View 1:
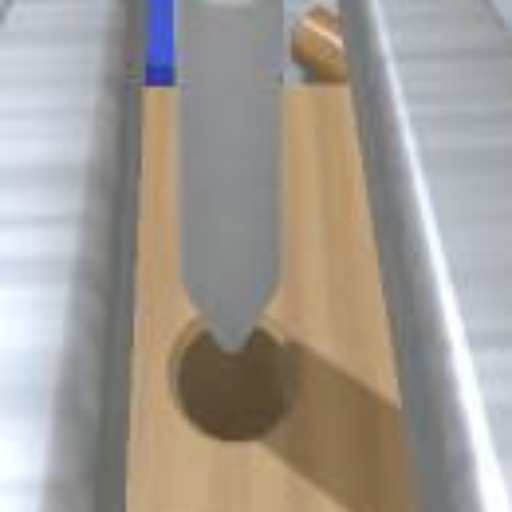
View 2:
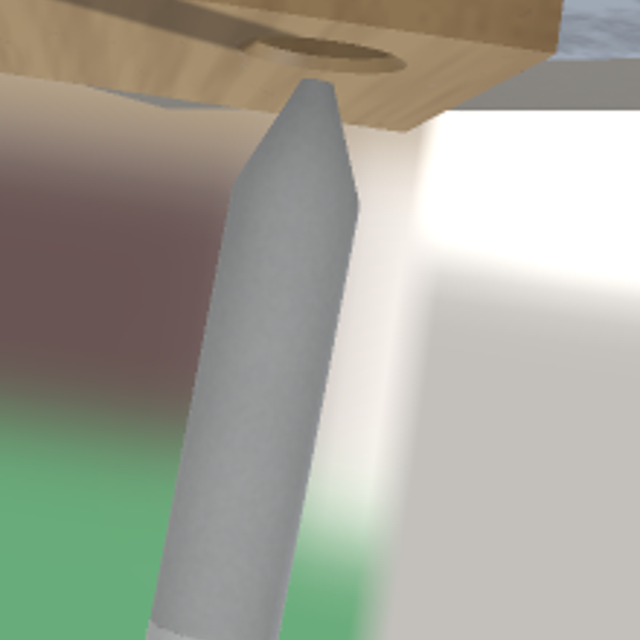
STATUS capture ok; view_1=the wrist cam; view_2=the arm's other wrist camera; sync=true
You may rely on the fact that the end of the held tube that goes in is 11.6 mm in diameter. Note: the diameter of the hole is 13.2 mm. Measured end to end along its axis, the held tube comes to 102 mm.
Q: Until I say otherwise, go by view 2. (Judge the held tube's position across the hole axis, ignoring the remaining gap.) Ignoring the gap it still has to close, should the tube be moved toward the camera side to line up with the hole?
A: Yes
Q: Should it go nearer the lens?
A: Yes
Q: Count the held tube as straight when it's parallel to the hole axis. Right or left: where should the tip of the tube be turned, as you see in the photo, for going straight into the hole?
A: left
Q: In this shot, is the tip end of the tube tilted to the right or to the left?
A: It's tilted to the right.
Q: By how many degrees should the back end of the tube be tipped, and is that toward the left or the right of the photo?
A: 2.6°, toward the right.
